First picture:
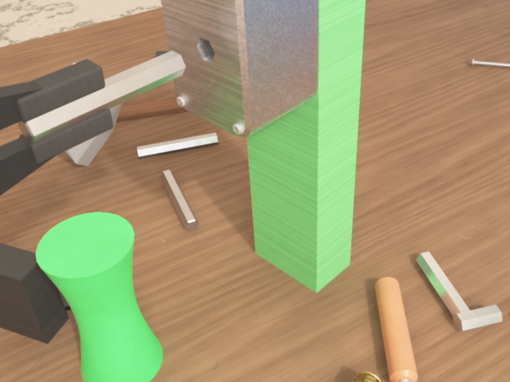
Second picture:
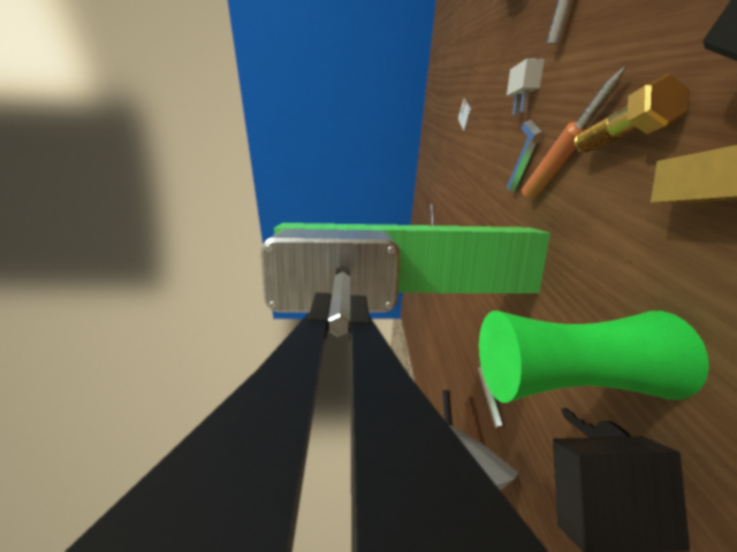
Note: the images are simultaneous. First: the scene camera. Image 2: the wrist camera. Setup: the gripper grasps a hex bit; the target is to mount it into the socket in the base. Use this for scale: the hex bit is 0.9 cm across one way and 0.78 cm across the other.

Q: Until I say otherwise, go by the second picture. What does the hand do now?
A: Turn the hex bit 3.9° counterclockwise, as seen from its rear end. Then push it straight in.
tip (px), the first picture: (178, 62)
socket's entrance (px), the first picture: (205, 50)
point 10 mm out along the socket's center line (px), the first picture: (184, 59)
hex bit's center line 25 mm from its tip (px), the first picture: (118, 89)
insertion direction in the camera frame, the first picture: [0.70, -0.46, 0.54]
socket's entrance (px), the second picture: (342, 273)
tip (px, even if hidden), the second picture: (342, 279)
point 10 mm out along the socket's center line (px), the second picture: (342, 278)
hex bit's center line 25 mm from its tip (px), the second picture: (341, 295)
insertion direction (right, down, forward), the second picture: [-0.06, -0.28, 0.96]
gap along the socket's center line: 13 mm
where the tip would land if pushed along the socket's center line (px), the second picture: (342, 273)
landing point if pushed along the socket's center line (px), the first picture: (205, 50)
